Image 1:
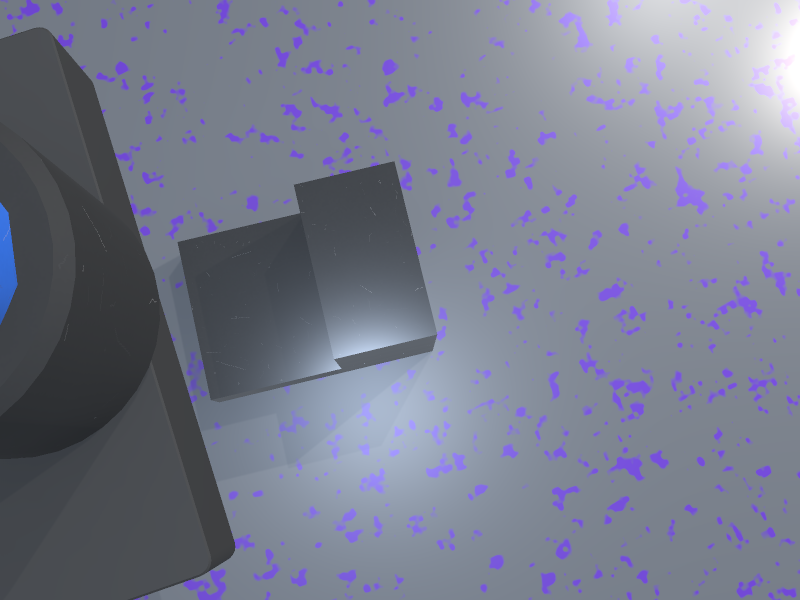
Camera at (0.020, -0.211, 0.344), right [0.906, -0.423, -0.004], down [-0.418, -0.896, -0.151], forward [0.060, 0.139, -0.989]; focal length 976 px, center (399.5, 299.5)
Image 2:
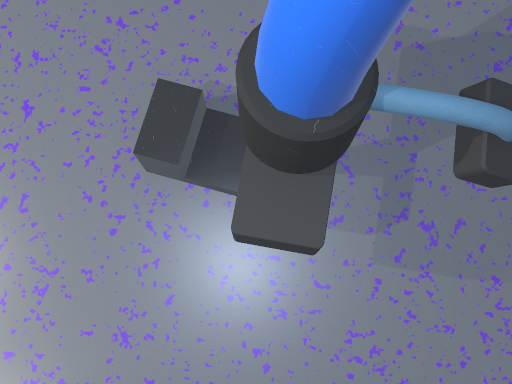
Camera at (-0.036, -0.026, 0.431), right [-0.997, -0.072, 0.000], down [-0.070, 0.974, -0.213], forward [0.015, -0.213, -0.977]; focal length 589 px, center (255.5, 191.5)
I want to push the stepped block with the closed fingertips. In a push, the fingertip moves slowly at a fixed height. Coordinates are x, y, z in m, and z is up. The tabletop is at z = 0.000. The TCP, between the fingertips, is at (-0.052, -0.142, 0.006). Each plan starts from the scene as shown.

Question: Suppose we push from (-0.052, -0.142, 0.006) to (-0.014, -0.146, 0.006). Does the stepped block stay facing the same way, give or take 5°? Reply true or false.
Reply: true

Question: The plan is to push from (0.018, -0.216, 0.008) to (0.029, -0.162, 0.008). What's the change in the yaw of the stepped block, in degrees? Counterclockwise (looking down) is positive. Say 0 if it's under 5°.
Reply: 11

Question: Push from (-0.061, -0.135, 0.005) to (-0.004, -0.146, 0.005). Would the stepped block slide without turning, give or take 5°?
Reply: Yes

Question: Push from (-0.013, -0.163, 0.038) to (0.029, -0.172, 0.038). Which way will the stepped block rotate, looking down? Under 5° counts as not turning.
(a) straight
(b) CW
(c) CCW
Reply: c

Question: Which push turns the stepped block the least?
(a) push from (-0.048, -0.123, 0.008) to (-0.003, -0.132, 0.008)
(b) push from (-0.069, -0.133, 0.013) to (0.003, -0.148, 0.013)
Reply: (b)

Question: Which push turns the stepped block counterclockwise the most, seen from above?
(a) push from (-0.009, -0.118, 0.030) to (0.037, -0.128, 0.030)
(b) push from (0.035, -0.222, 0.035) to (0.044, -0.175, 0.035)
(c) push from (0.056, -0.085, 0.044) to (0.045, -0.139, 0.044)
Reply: (b)
